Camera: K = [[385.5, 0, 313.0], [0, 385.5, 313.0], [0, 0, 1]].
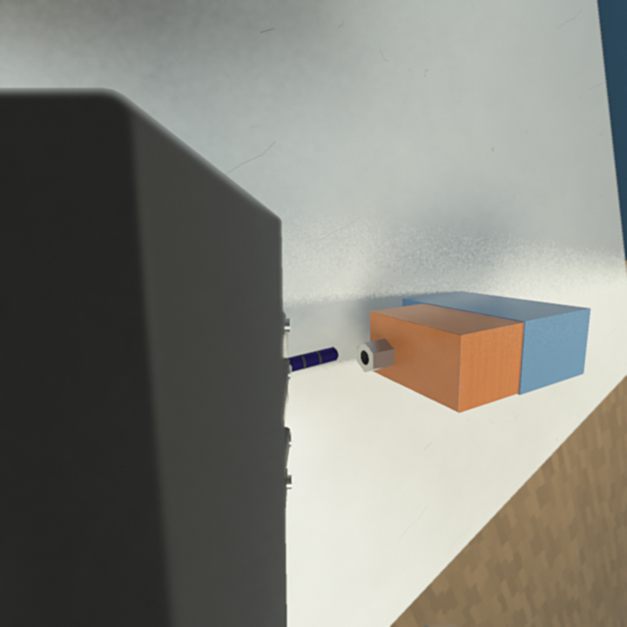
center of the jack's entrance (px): (364, 357)
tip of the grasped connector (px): (336, 353)
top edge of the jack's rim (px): (363, 350)
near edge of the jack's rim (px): (368, 356)
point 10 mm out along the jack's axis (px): (346, 361)
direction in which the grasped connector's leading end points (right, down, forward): [0.88, -0.17, 0.44]
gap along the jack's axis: 15.9 mm
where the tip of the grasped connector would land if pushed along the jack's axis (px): (365, 347)

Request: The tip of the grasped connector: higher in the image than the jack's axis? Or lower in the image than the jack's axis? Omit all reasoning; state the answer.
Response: higher

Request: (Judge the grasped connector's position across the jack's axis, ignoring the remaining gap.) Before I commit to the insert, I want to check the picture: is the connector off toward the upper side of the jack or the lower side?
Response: It's off toward the upper side in the picture.

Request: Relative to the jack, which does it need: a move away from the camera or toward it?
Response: away

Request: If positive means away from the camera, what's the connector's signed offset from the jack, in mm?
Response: -2.6 mm
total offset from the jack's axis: 5.2 mm
